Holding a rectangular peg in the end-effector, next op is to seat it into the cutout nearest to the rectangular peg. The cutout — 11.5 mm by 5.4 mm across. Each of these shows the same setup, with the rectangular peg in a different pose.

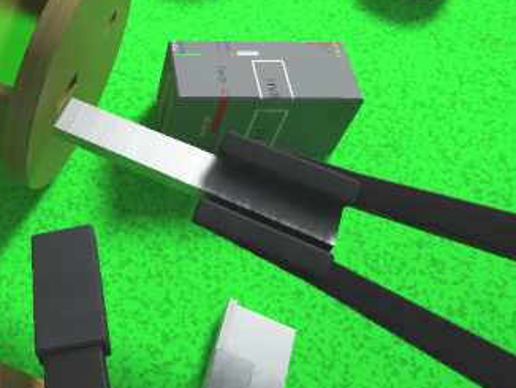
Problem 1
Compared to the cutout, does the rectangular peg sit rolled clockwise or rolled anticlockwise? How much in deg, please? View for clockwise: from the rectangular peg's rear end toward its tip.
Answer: Clockwise, 3 degrees
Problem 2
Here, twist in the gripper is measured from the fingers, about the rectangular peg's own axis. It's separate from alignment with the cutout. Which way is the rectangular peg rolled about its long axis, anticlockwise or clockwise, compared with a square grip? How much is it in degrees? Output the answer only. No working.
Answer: Clockwise, 30 degrees
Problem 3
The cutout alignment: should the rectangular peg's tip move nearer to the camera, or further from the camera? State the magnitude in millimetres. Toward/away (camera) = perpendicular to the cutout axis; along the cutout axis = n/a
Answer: Further, 7.4 mm
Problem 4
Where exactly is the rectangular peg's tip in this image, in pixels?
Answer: (62, 116)
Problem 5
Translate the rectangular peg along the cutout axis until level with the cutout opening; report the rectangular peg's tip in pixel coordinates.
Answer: (52, 112)

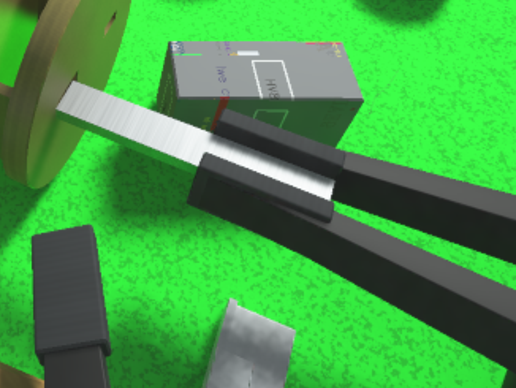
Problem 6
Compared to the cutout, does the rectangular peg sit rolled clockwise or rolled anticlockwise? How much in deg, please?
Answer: 0 degrees
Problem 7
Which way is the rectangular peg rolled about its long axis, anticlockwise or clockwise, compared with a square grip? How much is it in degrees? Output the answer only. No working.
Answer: Anticlockwise, 10 degrees
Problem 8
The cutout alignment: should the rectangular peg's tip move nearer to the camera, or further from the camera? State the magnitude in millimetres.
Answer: Further, 1.3 mm
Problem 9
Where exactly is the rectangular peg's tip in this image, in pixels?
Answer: (64, 99)
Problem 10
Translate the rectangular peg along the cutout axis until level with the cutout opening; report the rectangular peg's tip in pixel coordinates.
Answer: (64, 98)

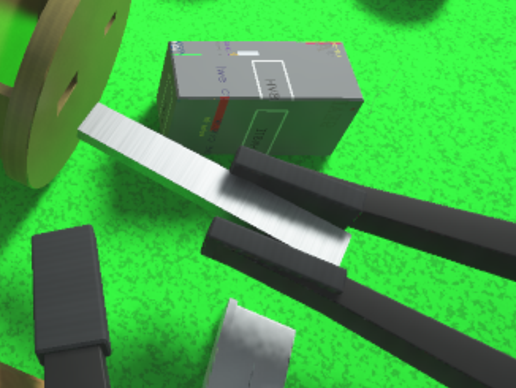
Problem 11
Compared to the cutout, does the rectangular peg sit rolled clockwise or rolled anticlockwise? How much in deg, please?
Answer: 0 degrees
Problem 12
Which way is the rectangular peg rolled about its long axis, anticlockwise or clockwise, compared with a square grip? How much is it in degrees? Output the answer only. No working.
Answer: Clockwise, 9 degrees
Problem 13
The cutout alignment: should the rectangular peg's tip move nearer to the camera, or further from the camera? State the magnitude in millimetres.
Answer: Nearer, 2.0 mm
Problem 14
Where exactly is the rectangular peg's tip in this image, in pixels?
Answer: (87, 119)
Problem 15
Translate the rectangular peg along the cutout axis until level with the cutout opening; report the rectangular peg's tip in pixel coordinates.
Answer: (63, 109)

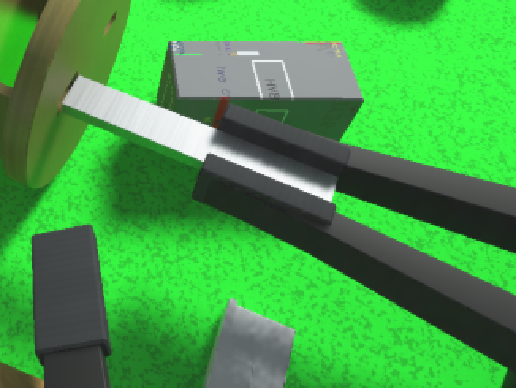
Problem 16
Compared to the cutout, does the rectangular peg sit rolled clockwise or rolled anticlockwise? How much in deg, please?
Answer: 0 degrees
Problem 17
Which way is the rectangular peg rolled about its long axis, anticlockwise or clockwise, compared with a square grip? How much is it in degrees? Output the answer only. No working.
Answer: 0 degrees
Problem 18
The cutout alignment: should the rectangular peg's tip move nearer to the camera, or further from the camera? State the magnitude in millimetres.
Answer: 0.0 mm
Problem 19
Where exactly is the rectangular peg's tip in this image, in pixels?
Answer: (70, 93)
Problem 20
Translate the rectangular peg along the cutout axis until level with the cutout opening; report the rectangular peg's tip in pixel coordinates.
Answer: (67, 92)
